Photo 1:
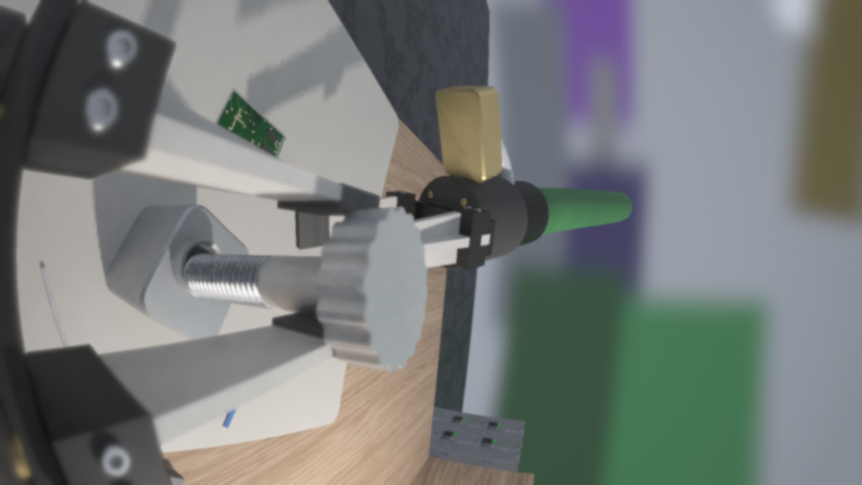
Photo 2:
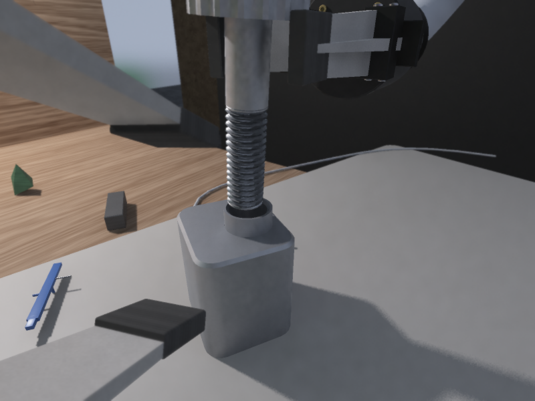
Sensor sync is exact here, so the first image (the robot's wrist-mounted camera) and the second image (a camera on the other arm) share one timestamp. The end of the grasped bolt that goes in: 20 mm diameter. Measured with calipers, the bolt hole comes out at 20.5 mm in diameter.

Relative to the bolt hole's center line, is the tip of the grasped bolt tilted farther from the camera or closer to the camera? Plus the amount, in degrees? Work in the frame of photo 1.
1° closer
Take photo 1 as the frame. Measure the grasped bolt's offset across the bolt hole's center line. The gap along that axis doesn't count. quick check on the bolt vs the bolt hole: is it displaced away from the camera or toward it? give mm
toward the camera, 2.1 mm
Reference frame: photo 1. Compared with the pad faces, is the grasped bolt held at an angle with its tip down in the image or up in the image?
Down
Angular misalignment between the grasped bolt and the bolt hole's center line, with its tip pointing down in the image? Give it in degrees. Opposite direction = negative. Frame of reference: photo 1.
5
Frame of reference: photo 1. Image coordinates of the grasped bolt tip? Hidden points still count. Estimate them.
(199, 275)
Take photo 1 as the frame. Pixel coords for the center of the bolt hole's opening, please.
(204, 266)
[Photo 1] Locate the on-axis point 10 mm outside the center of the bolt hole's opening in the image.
(215, 268)
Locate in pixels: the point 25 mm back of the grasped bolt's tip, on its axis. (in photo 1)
(232, 278)
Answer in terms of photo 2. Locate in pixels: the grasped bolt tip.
(245, 201)
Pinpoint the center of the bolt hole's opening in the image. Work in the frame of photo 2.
(248, 206)
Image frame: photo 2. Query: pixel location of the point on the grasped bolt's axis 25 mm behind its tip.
(246, 159)
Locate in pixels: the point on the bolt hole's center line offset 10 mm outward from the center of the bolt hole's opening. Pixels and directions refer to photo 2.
(247, 190)
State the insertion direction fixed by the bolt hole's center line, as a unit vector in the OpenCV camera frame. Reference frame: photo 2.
[0.00, 0.88, 0.47]
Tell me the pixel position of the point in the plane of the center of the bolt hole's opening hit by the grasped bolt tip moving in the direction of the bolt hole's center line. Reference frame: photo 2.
(245, 202)
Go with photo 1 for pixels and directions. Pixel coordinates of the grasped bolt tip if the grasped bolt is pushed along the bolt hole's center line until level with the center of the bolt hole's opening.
(198, 275)
